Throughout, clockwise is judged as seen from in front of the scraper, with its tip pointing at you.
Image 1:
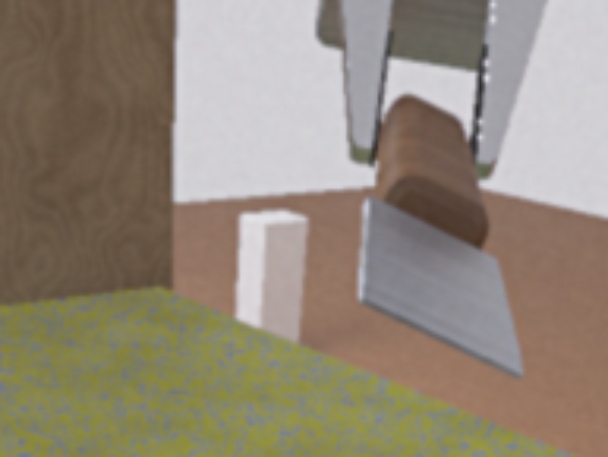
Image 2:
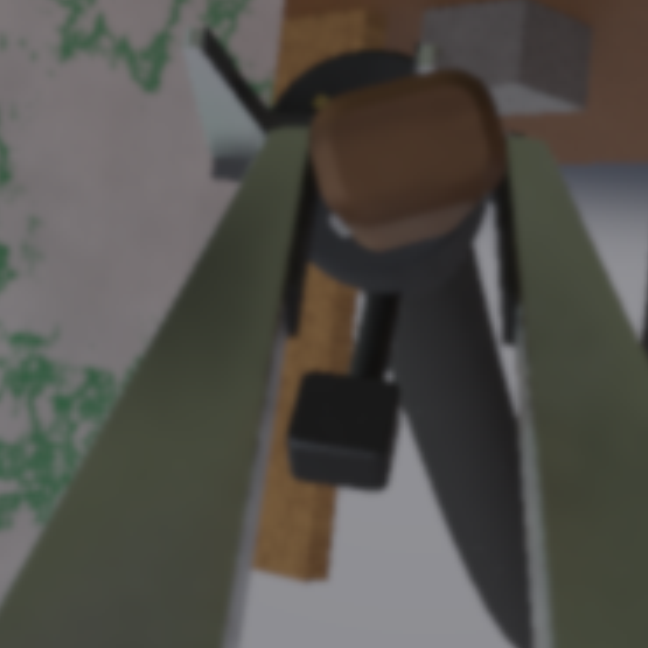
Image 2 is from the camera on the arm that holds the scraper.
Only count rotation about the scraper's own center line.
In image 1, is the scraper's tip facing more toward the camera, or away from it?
Toward
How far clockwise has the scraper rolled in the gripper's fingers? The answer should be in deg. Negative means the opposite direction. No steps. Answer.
18
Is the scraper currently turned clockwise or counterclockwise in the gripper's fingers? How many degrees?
Clockwise, 18°
